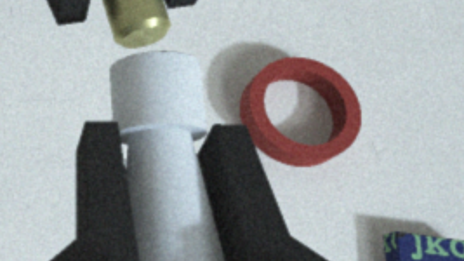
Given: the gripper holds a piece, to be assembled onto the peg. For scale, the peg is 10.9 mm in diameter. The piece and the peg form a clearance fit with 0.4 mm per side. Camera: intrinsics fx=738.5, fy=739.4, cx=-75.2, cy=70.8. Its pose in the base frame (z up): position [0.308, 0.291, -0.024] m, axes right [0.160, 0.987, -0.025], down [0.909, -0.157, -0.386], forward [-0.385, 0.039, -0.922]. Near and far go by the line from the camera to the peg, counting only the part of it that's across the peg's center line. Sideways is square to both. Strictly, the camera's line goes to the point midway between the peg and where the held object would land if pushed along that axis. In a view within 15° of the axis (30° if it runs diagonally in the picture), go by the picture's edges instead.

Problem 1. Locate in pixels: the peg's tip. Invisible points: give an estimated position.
(144, 37)

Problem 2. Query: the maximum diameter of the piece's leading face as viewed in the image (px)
90

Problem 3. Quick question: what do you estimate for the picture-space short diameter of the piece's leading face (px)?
30

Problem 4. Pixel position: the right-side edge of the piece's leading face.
(199, 61)

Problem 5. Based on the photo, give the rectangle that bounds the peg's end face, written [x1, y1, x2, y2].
[121, 26, 167, 48]

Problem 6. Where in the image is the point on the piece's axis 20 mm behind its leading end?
(162, 172)

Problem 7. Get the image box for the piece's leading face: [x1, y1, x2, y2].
[109, 50, 199, 80]

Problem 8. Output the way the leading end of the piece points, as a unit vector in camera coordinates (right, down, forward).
[0.03, -0.94, 0.34]

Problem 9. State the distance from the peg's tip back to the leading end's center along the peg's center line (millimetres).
6.2

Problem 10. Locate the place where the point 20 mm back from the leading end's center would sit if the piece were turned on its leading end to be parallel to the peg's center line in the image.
(186, 168)

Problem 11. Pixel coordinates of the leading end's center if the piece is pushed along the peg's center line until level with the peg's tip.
(144, 36)

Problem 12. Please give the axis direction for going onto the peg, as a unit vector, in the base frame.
[-1.00, 0.00, -0.03]

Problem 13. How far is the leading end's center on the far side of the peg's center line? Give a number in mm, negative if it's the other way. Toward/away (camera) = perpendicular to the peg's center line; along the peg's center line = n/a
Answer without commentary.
-0.4

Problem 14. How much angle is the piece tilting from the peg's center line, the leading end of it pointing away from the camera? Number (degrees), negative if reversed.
0

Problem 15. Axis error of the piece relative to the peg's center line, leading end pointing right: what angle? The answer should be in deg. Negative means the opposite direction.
+12

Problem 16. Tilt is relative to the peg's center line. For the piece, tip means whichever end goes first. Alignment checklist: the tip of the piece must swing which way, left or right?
left

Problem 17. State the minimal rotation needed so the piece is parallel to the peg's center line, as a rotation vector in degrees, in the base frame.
[0, -4, 11]

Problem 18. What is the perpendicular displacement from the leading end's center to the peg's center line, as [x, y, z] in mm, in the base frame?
[0.0, 0.1, -0.4]
